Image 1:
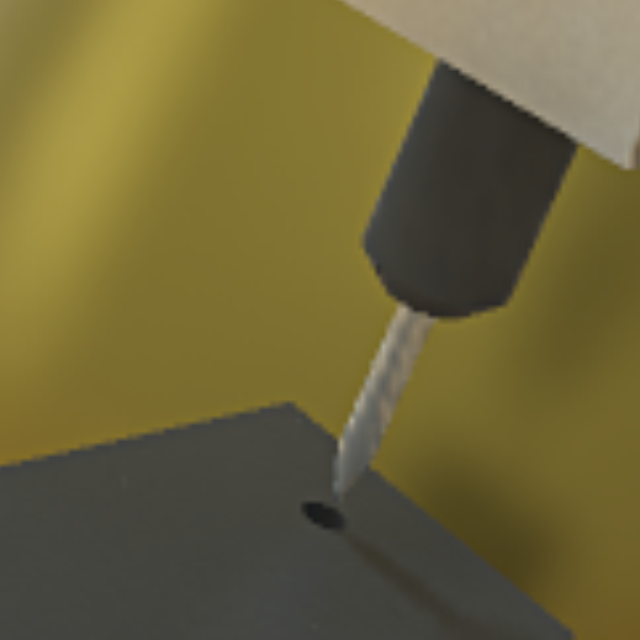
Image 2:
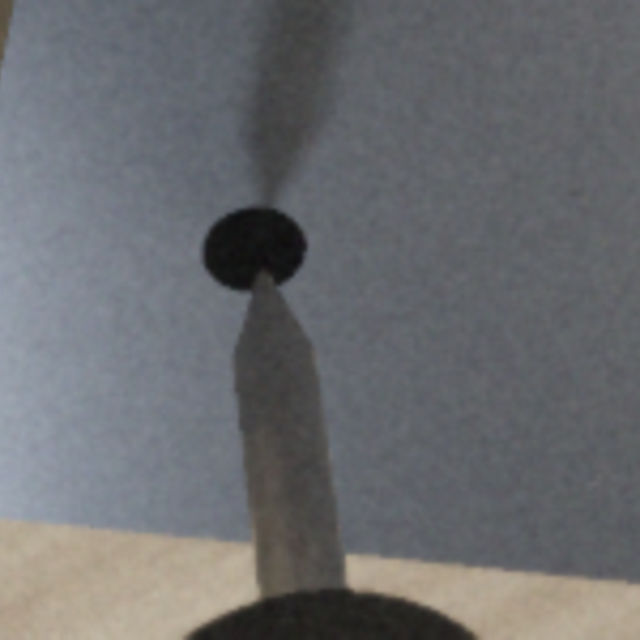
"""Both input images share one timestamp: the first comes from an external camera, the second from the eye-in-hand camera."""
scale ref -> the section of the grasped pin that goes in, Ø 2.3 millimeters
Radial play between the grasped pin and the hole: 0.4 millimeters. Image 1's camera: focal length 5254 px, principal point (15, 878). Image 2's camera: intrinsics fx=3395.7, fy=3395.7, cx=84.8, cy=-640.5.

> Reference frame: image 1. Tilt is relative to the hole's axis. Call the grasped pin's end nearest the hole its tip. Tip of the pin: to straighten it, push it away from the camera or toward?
Away
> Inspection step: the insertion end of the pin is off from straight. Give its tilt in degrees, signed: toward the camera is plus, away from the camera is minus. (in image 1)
2°
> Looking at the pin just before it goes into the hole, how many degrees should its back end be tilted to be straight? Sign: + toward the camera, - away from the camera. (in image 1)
+2°
